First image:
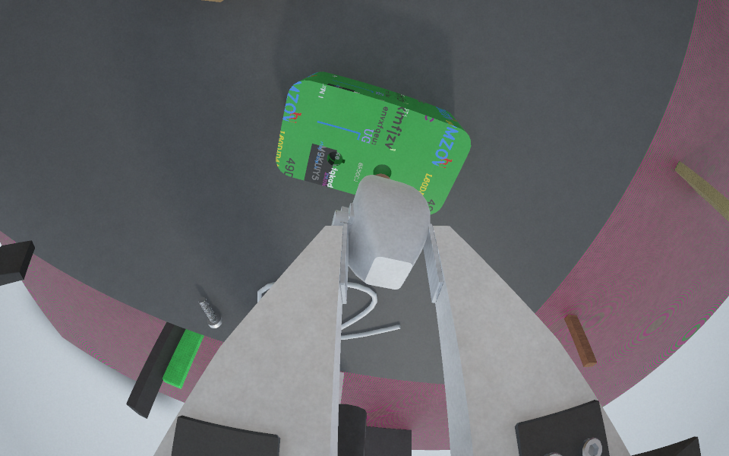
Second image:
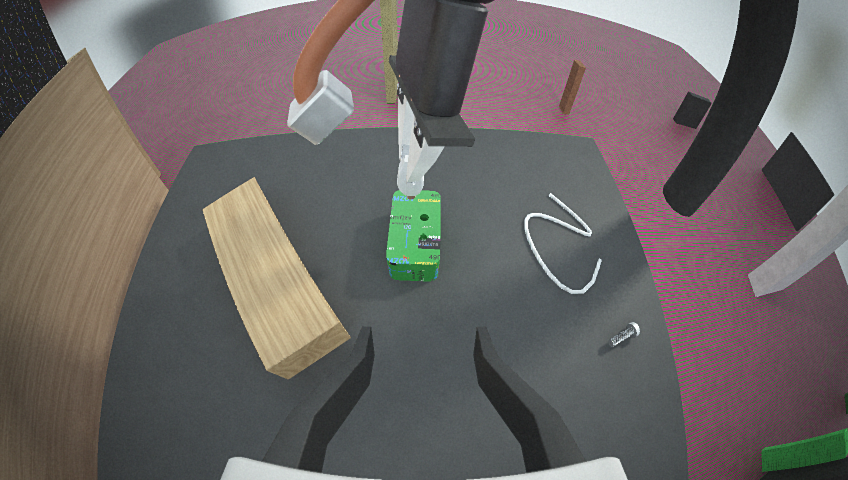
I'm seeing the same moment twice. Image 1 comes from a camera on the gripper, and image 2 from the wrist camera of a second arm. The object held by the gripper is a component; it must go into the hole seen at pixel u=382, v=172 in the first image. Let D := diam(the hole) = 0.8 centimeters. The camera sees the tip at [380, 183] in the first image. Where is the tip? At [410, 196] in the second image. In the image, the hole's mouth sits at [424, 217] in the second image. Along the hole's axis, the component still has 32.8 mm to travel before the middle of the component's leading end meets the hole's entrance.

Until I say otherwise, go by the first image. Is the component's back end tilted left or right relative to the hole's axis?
Right
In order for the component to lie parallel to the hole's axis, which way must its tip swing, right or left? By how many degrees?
3.5° right
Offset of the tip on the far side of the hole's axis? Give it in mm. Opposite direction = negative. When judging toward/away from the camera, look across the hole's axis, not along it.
-12
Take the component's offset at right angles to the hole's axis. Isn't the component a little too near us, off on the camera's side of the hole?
Yes
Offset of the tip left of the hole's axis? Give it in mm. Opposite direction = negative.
1
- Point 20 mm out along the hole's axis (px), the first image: [381, 195]
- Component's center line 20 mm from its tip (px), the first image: [383, 220]
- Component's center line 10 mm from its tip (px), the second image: [410, 187]
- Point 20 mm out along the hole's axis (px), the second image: [424, 203]
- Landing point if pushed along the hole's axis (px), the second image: [411, 220]
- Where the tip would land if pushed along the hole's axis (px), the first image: [381, 147]
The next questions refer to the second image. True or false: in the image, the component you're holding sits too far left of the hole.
True
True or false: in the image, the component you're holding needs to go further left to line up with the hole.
False
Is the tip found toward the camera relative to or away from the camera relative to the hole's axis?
Toward
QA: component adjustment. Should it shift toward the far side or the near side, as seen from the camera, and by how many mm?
Far side, 3 mm
